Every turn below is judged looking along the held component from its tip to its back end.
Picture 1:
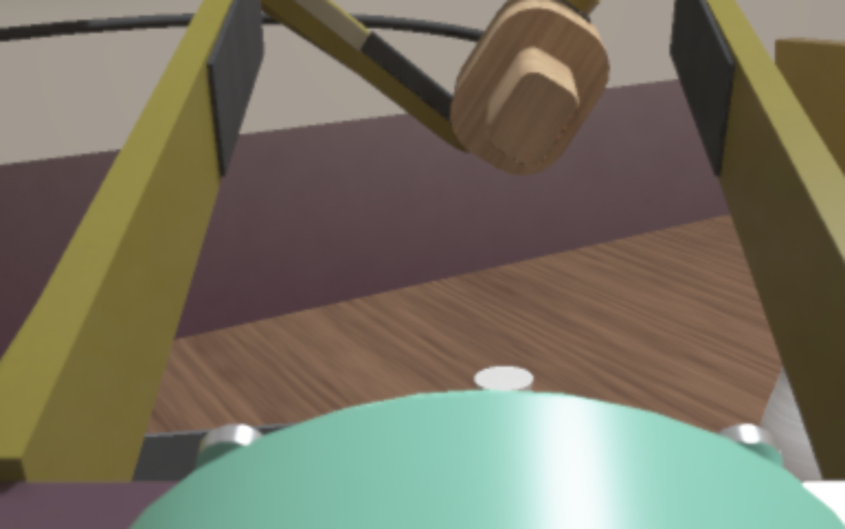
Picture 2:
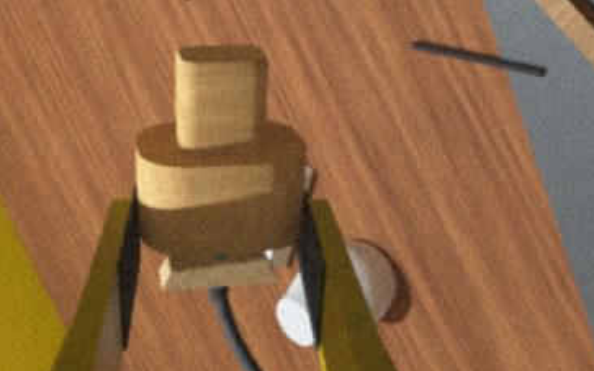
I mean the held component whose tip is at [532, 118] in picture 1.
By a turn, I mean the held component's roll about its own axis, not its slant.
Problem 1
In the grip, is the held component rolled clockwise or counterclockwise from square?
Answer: Counterclockwise
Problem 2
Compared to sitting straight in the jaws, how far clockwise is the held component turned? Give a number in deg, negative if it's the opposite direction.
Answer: -7
